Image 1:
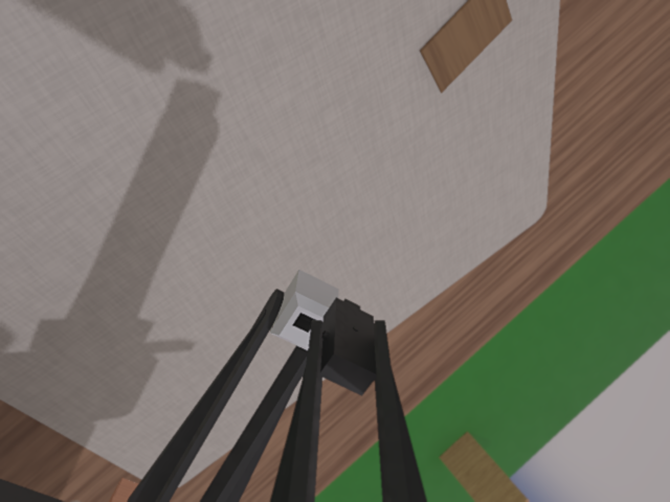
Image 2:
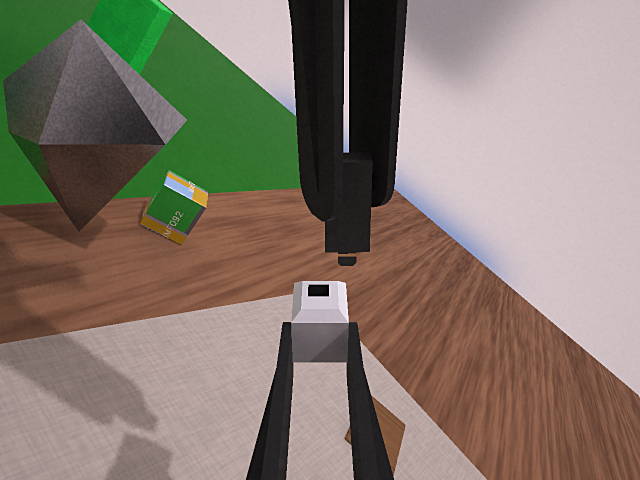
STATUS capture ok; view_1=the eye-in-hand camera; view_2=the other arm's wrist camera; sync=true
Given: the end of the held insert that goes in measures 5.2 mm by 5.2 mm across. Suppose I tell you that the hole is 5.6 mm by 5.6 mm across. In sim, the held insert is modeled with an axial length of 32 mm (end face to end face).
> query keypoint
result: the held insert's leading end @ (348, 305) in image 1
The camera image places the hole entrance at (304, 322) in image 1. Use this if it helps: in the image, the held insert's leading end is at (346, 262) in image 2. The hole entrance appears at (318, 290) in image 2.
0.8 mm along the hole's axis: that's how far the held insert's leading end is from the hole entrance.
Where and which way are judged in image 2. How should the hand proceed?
Shift the held insert 7.8 mm left and 12.6 mm towards the camera. Then slide it straight in.
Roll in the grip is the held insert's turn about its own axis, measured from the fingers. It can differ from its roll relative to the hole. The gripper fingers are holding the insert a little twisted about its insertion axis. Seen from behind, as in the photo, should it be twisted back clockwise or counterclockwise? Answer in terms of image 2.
Counterclockwise
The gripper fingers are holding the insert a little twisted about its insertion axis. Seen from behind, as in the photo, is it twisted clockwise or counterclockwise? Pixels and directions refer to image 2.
Clockwise
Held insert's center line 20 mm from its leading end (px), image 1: (348, 346)
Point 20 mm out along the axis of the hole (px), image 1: (299, 365)
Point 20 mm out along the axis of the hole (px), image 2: (318, 225)
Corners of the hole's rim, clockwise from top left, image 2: (308, 284), (328, 284), (329, 296), (307, 296)
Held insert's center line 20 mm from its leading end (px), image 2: (347, 199)
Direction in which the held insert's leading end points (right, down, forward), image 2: [0.02, 0.87, 0.48]
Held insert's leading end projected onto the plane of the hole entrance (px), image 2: (346, 264)
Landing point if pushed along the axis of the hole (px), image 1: (348, 304)
